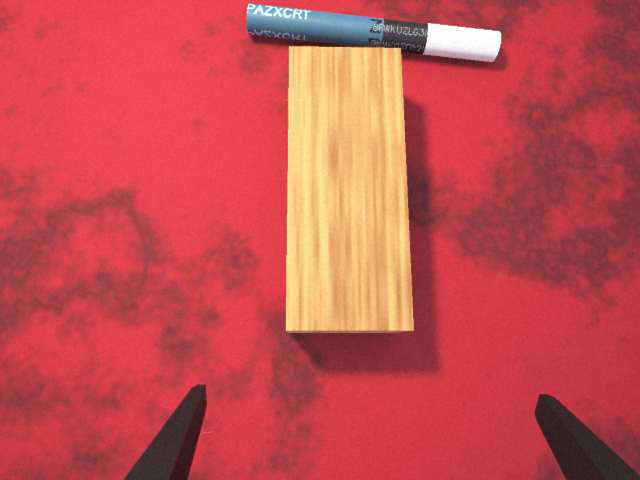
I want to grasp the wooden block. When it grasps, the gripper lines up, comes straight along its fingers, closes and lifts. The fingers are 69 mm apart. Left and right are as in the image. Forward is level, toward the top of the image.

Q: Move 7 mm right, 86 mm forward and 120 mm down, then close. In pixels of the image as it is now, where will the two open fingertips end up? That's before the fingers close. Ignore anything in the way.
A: (279, 187) and (420, 193)

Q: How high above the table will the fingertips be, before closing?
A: 22 mm

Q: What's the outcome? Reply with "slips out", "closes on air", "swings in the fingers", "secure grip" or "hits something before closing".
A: secure grip

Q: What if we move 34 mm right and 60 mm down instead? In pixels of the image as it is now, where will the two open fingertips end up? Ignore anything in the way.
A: (347, 376) and (554, 382)
